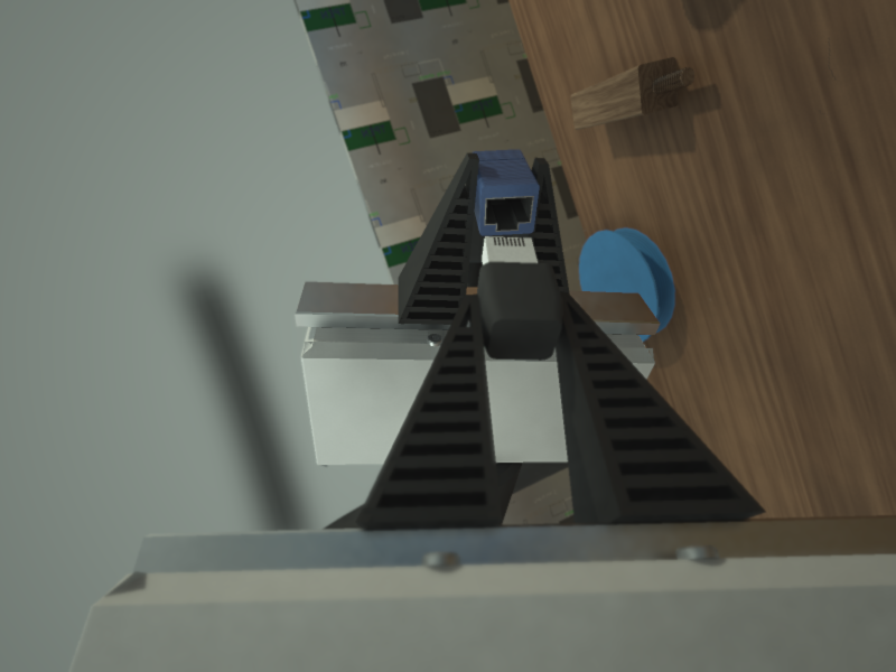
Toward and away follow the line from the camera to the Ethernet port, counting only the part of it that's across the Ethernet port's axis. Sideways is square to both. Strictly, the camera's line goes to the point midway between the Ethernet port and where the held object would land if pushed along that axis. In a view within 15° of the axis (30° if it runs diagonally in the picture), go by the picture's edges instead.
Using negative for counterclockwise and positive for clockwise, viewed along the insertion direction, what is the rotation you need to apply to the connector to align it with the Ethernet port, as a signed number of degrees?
-4°
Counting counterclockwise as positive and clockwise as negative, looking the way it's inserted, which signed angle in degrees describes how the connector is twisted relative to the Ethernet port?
-4°
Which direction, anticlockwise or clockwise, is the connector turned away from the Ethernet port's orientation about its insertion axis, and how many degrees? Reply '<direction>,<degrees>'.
clockwise,4
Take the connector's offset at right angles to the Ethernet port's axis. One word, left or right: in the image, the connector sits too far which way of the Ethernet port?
left
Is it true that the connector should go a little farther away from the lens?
No
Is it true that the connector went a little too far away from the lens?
Yes
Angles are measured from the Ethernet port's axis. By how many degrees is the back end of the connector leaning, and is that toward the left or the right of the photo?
4°, toward the left.
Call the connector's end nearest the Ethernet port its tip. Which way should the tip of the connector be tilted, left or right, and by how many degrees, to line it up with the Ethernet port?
Left, 4 degrees
